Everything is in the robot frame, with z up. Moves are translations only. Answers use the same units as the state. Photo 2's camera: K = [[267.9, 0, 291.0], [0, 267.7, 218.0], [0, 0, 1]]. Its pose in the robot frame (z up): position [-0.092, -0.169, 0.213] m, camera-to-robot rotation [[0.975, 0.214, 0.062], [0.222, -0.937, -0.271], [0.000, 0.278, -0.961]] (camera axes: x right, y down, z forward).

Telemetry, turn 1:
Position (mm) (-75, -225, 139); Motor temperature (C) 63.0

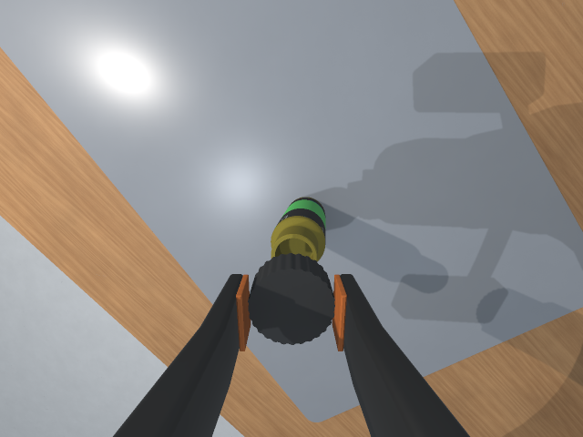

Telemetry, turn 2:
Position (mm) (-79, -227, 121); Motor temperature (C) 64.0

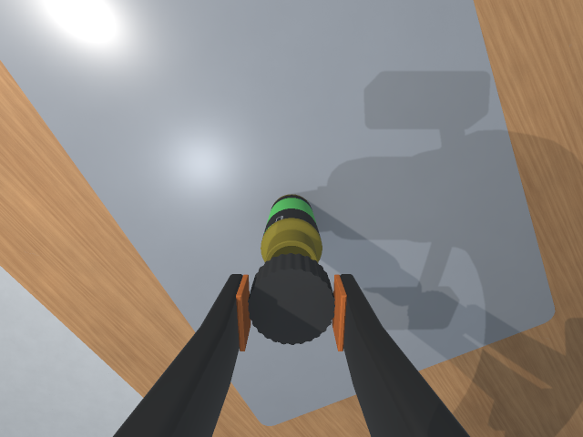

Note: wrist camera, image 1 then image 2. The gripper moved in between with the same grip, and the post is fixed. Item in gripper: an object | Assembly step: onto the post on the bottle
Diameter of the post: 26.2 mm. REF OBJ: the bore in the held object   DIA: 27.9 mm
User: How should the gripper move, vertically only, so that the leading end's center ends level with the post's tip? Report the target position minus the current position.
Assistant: (0, 0, -18)

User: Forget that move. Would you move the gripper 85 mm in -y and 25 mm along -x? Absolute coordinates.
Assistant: (-104, -312, 121)
